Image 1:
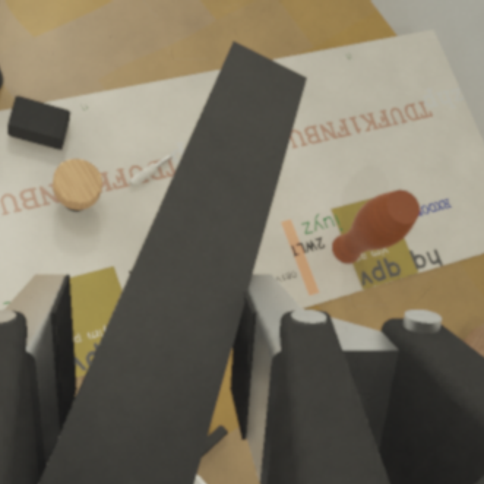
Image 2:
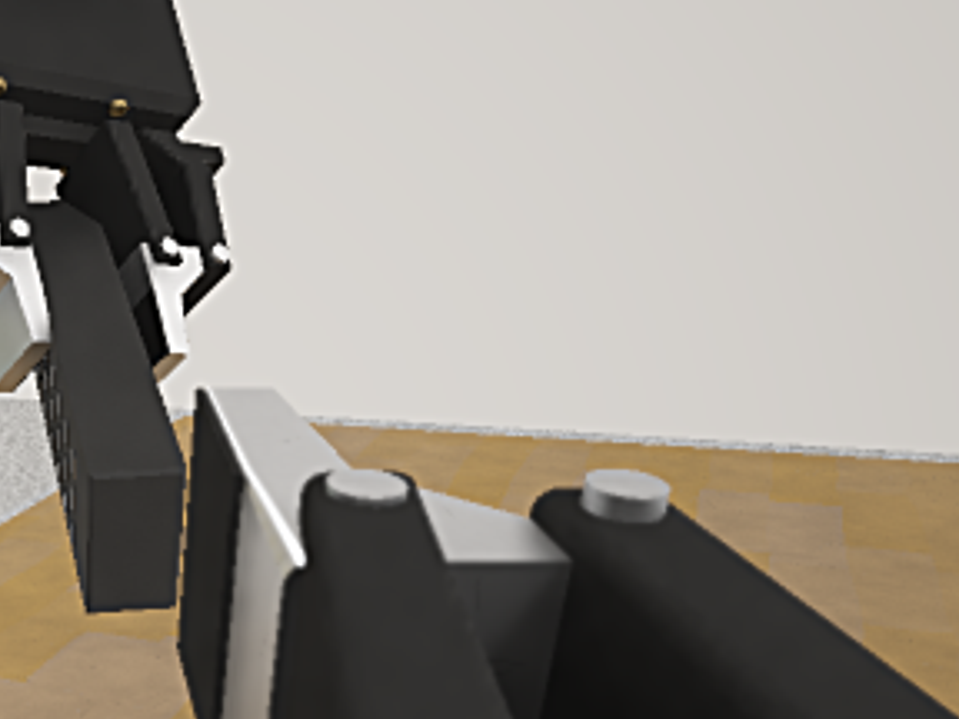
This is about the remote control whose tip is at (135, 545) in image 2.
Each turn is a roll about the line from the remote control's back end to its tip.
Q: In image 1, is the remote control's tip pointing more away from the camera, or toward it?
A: Away

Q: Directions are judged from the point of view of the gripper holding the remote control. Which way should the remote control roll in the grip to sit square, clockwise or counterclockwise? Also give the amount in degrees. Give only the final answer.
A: 18° counterclockwise
